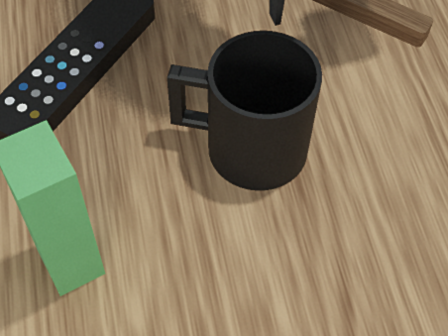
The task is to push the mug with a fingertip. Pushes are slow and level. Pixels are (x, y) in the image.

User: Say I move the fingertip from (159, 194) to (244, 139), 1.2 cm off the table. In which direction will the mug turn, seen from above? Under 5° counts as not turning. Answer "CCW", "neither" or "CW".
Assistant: neither
